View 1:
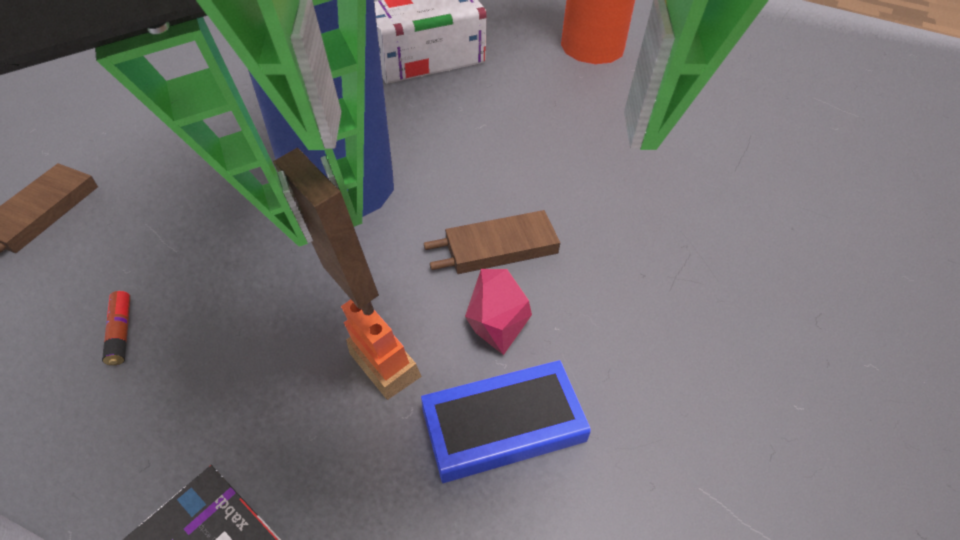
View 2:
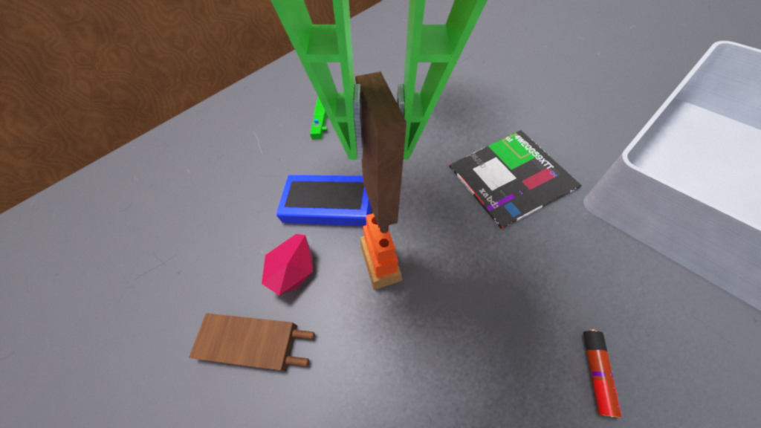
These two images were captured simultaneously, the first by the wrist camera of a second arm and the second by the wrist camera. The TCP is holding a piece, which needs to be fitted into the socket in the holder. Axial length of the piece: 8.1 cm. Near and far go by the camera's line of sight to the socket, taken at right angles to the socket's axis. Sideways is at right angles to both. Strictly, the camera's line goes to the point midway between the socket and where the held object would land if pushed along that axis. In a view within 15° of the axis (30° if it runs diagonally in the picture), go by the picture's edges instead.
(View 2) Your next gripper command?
It's lined up and straight, so guide it straight in.

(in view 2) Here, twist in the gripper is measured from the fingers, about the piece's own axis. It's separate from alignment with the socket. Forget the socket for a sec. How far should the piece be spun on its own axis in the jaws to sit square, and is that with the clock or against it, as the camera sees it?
17 degrees with the clock

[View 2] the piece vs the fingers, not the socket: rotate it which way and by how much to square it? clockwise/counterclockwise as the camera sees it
clockwise, 17°
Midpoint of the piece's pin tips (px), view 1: [358, 299]
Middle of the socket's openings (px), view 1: [365, 317]
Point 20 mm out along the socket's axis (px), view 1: [356, 295]
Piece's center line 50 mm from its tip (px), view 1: [329, 231]
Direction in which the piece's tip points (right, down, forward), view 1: [0.06, 0.58, 0.82]
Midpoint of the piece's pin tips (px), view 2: [379, 218]
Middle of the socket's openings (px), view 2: [380, 231]
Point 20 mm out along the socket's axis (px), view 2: [380, 213]
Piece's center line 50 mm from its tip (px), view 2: [379, 157]
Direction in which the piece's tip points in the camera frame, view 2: [0.00, 0.53, 0.85]
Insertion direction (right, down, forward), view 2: [0.00, 0.53, 0.85]
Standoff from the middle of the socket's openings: 15.7 mm
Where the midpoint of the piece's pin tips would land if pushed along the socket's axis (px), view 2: [379, 231]
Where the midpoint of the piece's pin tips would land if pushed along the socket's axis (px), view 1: [366, 317]
